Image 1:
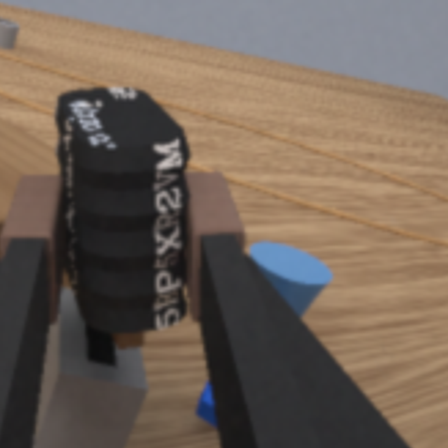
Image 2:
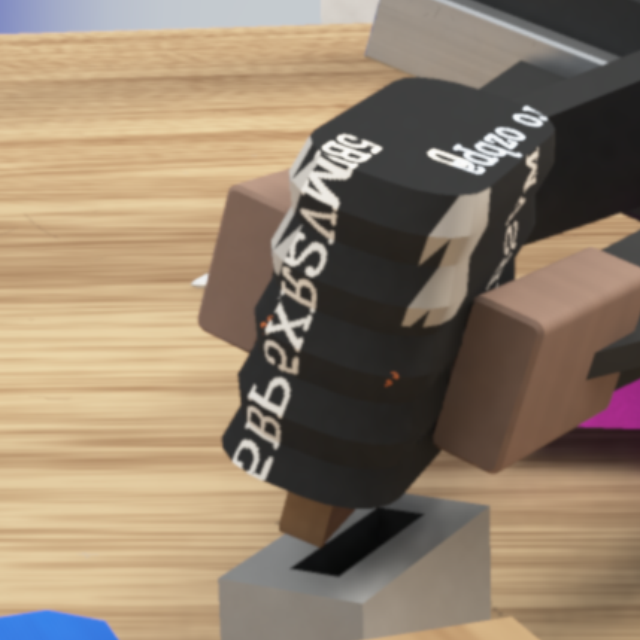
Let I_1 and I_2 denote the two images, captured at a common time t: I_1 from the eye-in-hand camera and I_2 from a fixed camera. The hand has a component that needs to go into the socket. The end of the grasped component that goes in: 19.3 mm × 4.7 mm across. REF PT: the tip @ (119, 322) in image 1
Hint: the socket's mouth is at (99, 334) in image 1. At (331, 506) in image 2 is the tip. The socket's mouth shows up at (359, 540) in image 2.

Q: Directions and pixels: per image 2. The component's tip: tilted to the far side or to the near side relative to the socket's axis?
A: far side
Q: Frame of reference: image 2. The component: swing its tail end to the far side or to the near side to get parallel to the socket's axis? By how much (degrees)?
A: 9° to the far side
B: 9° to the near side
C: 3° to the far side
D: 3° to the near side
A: A
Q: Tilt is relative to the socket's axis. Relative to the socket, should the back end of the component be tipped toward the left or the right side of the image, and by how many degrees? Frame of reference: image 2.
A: Toward the left side, 15 degrees
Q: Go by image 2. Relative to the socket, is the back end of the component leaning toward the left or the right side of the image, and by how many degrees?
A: Toward the right side, 15 degrees
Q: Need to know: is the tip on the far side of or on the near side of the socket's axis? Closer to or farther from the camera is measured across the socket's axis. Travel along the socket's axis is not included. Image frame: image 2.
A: far side
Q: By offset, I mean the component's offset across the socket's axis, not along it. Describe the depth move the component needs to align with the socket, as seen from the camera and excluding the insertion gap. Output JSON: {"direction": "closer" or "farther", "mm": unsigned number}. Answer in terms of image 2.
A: {"direction": "closer", "mm": 1.2}
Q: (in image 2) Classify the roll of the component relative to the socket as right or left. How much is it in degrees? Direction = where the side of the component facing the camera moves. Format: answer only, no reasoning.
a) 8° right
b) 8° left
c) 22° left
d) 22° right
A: a
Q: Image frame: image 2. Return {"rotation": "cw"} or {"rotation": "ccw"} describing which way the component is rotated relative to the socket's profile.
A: {"rotation": "ccw"}
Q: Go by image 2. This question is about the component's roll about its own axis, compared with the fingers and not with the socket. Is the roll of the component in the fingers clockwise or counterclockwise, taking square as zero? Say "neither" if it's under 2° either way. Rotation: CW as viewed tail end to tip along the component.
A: counterclockwise
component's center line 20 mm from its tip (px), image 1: (118, 227)
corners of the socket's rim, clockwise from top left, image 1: (83, 304), (110, 310), (117, 367), (87, 361)
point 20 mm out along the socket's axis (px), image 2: (355, 352)
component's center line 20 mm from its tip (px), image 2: (380, 332)
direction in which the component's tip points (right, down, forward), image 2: [-0.22, 0.88, 0.42]
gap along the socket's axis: 3.4 mm
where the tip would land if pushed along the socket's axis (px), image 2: (332, 537)
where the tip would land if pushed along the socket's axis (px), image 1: (114, 337)
